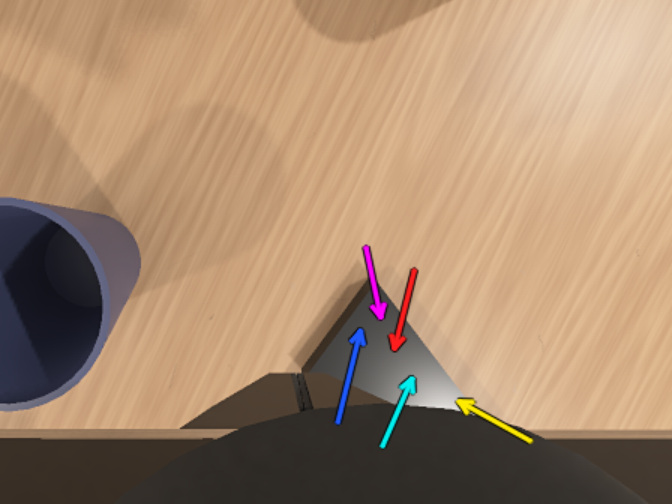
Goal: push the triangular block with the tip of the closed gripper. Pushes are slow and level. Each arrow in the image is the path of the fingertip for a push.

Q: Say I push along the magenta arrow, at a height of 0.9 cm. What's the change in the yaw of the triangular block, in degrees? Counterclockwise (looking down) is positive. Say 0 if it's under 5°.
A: 0
